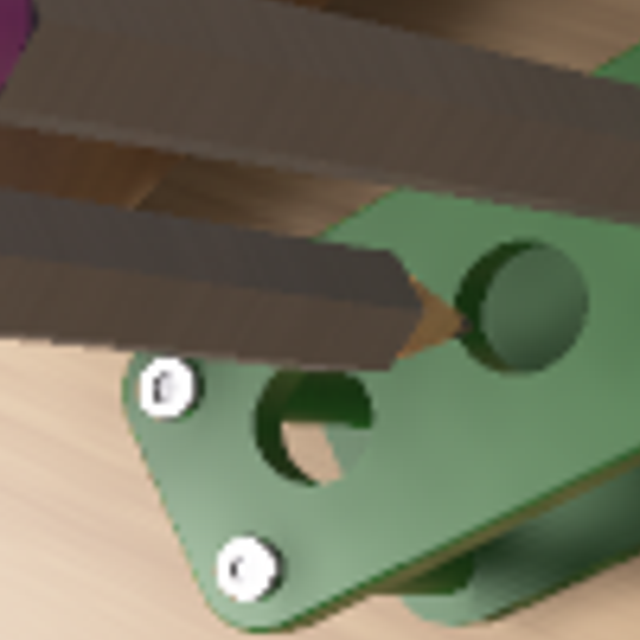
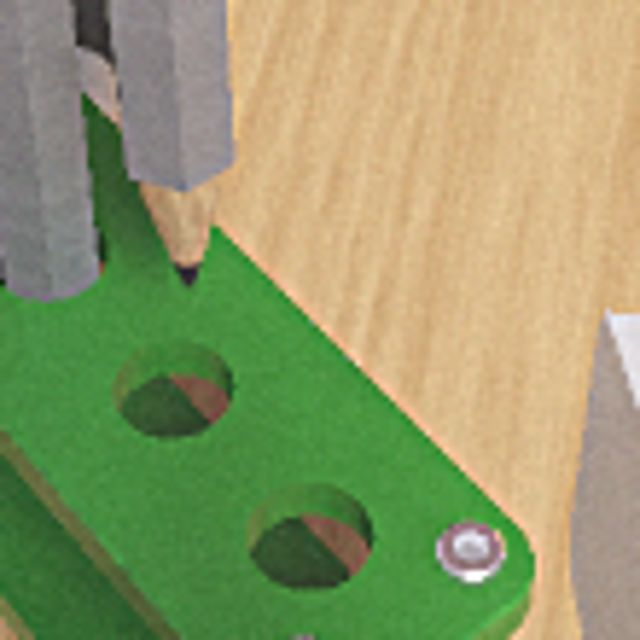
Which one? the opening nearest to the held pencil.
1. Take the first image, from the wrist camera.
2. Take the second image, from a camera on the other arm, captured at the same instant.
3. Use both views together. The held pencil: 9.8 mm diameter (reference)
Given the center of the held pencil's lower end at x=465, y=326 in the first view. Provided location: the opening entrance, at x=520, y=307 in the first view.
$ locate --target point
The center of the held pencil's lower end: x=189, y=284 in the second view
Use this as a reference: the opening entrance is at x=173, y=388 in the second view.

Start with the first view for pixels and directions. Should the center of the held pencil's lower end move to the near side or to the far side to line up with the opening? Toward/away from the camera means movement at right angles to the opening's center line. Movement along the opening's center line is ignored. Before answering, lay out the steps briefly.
The first view: leading end at x=465, y=326, opening at x=520, y=307
The second view: leading end at x=189, y=284, opening at x=173, y=388
Let g be the gap along the axis, d the offset away from the first view's camera, and s the offset downward in the first view
s ≈ 1.9 mm
In the first view it looks 3.5 mm out along the axis: 0.43 g + 0.9 d - 0.01 s = 3.5
In the second view it looks 8.5 mm out along the axis: 0.6 g - 0.8 d - 0.04 s = 8.5
Solving: g = 11.9 mm, d = -1.8 mm
Answer: Far side

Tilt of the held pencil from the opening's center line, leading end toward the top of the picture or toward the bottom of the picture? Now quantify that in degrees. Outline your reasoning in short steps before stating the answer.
Leading end at x=465, y=326
50 mm back along its center line: x=110, y=279
If it were straight, that would be at x=99, y=289
The difference has a component of 10.6 px toward the top of the picture
At about 15.72 px/mm, that's 10.6 / 15.72 = 0.7 mm
Its rear end leans asin(0.7 / 50) = 1° that way, so its leading end points toward the bottom of the picture
Answer: 1° down

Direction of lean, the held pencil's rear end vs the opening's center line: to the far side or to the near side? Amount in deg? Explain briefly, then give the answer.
If it were straight, the held pencil would be seen about 26° from end-on
It's seen about 25° from end-on
Its rear end leans 26 - 25 = 1° to the near side, so its leading end points to the far side
Answer: 1° to the near side
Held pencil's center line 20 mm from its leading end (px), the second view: x=175, y=119
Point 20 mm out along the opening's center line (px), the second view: x=162, y=239
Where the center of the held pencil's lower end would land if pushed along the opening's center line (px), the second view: x=194, y=371
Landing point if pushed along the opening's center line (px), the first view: x=538, y=334
